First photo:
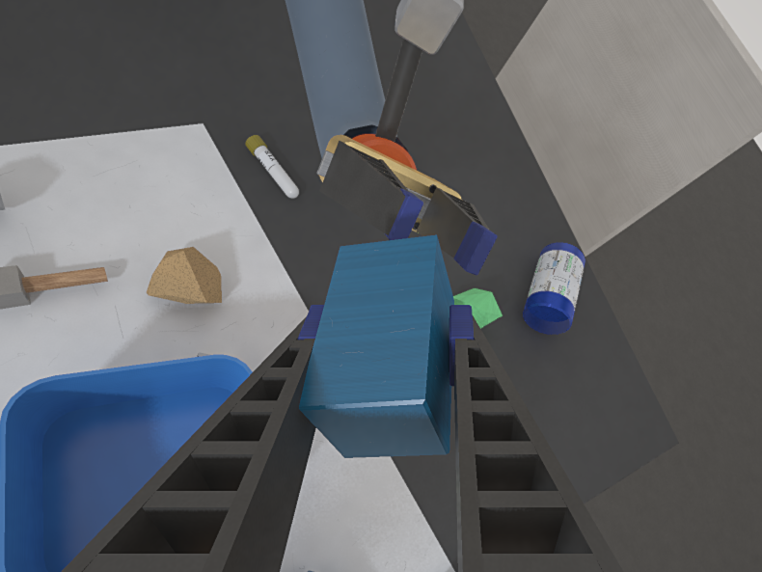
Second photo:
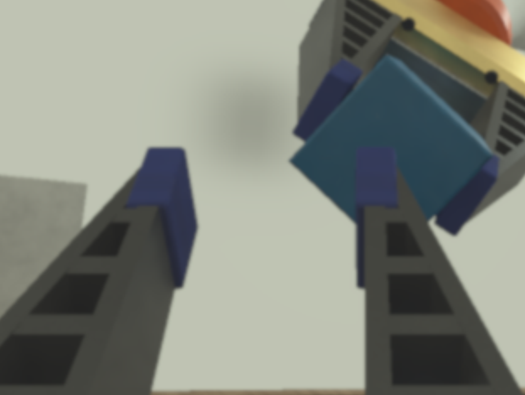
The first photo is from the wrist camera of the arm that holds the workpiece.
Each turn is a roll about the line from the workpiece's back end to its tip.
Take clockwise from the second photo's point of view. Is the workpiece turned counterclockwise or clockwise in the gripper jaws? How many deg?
Clockwise, 11 degrees
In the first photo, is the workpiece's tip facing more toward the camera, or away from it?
Away
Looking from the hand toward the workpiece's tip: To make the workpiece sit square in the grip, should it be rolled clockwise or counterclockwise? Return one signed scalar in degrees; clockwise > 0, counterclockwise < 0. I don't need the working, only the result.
11
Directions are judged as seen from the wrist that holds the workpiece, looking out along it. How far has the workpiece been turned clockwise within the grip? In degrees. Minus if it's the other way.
-11
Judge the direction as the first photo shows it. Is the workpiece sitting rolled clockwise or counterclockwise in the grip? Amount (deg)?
Counterclockwise, 11 degrees
